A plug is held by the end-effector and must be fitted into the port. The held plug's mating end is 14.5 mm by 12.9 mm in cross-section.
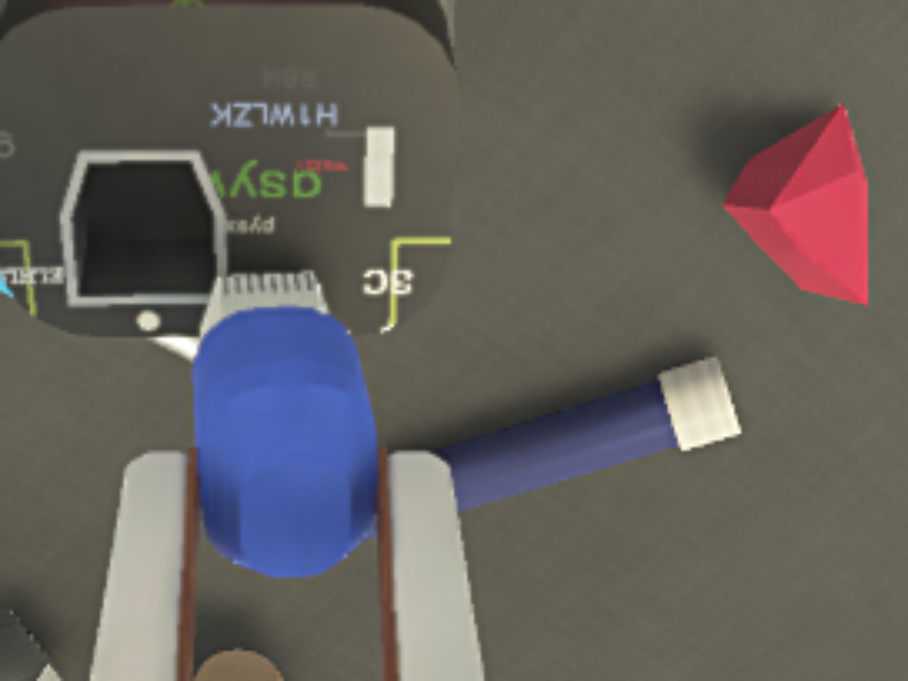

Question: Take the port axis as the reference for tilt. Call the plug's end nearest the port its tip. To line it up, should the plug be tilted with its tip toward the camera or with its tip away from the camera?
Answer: Tilt it 7.1° with its tip toward the camera.

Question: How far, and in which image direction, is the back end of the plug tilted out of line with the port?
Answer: 4.6° to the right

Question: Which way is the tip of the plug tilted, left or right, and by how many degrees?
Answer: Left, 4.6 degrees

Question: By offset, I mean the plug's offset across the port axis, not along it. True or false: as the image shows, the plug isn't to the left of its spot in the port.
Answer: True

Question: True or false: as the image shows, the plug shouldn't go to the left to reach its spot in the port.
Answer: False

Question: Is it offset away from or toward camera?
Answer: Away

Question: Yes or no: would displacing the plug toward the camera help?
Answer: Yes

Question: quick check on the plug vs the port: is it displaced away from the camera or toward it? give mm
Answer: away from the camera, 9.5 mm
